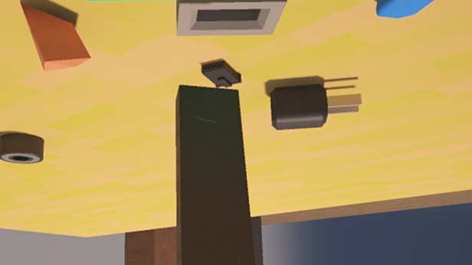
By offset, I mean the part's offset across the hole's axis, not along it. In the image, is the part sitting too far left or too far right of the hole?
Left
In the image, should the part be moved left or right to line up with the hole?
Right
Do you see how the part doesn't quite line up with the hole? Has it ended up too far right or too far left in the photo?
It's ended up too far left.
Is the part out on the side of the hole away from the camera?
No
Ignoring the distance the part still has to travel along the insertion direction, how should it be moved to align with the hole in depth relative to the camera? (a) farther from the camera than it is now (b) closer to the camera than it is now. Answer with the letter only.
a
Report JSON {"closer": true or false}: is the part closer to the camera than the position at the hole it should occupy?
{"closer": true}
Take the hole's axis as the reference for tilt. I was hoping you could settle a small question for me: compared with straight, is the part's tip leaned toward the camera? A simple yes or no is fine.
No
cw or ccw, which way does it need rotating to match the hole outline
ccw
